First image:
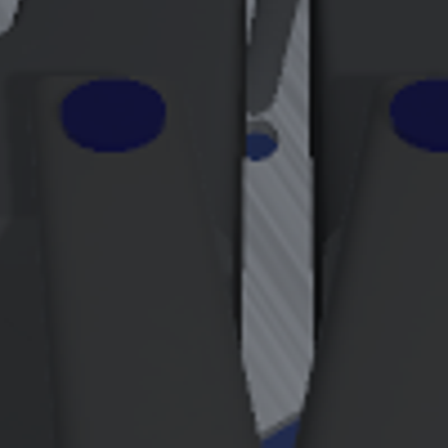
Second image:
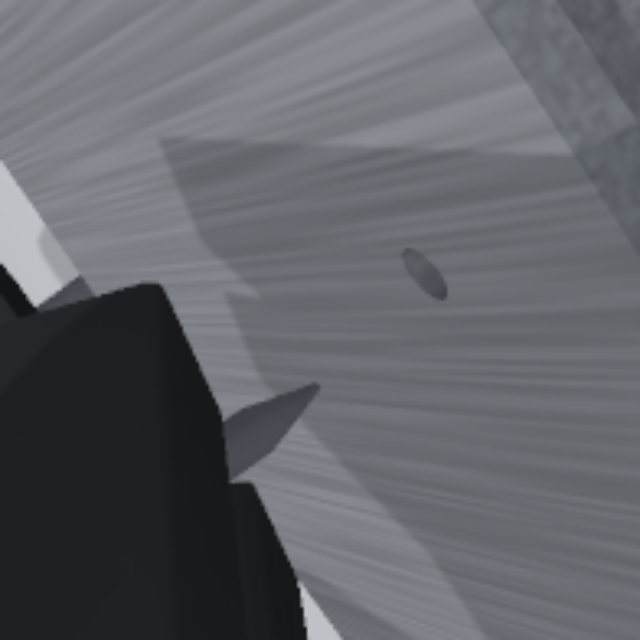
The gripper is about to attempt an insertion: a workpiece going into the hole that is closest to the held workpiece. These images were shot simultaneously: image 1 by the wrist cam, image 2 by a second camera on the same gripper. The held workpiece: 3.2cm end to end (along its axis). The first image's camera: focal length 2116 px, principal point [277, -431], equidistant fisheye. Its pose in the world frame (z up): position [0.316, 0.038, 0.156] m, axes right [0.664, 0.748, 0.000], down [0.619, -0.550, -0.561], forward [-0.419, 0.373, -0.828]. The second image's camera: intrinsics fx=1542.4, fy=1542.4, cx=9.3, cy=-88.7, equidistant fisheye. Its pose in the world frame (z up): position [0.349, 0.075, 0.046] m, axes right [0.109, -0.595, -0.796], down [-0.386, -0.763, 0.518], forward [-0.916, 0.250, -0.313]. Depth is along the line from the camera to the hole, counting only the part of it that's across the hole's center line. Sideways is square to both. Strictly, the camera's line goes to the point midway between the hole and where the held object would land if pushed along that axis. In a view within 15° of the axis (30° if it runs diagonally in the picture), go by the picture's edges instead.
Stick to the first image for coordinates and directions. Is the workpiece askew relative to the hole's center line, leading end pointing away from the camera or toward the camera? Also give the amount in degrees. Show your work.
If it were straight, the workpiece would be seen about 19° from end-on
It's seen about 20° from end-on
Its back end leans 20 - 19 = 1° away from the camera, so its leading end points toward the camera
Answer: toward, 1°
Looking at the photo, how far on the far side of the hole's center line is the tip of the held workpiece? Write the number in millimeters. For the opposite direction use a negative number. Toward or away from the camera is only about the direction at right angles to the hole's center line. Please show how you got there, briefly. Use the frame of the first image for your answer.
The first image: leading end at [252, 114], hole at [256, 139]
The second image: leading end at [318, 385], hole at [424, 274]
Let g be the gap along the axis, d the offset away from the first image's camera, and s the offset to the right in the first image
s ≈ -0.2 mm
In the first image it looks 1.6 mm out along the axis: 0.32 g + 0.95 d = 1.6
In the second image it looks 6.9 mm out along the axis: 0.92 g + 0.27 d - 0.28 s = 6.9
Solving: g = 7.7 mm, d = -0.9 mm
Answer: -0.9
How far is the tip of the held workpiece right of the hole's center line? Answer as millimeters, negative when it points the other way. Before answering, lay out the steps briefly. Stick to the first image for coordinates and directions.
Leading end at [252, 114], hole at [256, 139]
Gap along the axis ≈ 7.7 mm
Pushed straight in, it lands at [253, 151]
Its miss has a component of 2.8 px left
Scale that way ≈ 14.66 px/mm
Offset = 2.8 / 14.66 = 0.2 mm
Answer: -0.2
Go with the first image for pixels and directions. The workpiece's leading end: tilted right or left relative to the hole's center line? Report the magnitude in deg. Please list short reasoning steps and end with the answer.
Leading end at [252, 114]
10 mm back along its center line: [264, 59]
If it were straight, that would be at [250, 60]
The difference has a component of 13.6 px right
At about 16.51 px/mm, that's 13.6 / 16.51 = 0.8 mm
Its back end leans asin(0.8 / 10) = 5° that way, so its leading end points left
Answer: left, 5°
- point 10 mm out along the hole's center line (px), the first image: [254, 89]
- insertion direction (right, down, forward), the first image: [0.00, 0.56, 0.83]
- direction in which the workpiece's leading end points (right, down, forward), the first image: [-0.08, 0.56, 0.82]
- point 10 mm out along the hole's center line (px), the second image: [267, 405]
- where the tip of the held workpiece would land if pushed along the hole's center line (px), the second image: [438, 283]
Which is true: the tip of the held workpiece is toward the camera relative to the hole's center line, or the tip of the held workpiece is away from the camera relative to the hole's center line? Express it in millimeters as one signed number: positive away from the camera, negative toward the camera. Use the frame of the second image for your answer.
-0.5
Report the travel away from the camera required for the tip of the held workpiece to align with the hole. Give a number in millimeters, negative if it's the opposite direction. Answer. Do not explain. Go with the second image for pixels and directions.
+0.5
